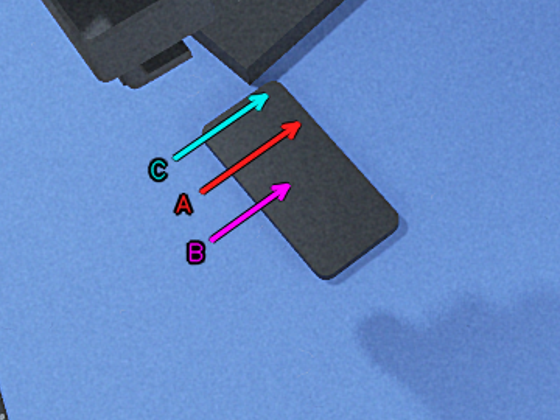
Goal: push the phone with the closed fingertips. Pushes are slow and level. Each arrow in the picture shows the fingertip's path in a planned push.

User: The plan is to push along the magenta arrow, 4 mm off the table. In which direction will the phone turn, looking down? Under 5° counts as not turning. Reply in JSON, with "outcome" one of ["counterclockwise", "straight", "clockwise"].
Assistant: {"outcome": "straight"}

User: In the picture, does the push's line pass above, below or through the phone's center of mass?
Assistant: Through it

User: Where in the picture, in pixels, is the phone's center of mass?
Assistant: (299, 177)

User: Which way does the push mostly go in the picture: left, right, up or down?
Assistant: right

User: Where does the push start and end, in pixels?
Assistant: From (212, 239) to (287, 185)
